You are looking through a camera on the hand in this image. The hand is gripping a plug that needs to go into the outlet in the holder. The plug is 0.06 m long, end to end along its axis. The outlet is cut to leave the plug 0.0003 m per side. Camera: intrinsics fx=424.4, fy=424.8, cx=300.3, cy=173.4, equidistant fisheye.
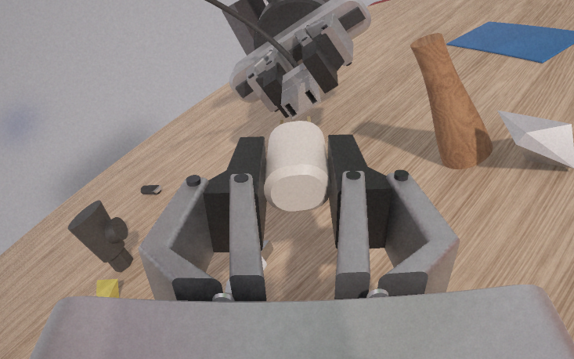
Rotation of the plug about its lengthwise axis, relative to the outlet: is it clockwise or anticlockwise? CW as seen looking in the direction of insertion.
Clockwise

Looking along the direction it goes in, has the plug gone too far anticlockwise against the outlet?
No

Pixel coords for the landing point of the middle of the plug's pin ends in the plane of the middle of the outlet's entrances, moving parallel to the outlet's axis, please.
[295, 106]

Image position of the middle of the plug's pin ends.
[296, 123]

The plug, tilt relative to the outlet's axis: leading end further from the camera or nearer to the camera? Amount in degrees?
0 deg

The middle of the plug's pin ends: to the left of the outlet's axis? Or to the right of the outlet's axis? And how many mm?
Left, 3 mm

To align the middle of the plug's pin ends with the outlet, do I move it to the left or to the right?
Right

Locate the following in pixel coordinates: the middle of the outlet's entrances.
[300, 103]

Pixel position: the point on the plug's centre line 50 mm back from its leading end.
[297, 178]

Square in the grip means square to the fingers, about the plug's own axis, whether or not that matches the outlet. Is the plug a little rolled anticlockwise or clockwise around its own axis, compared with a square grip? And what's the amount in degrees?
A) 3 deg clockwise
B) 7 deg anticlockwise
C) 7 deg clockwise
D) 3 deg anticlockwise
B

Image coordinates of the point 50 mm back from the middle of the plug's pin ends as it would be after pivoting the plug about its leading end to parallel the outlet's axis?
[297, 178]

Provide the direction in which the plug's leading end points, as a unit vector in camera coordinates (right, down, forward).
[-0.02, -0.51, 0.86]

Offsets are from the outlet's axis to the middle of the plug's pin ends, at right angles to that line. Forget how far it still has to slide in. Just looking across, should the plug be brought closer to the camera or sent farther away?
closer

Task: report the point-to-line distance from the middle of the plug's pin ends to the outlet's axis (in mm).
3 mm
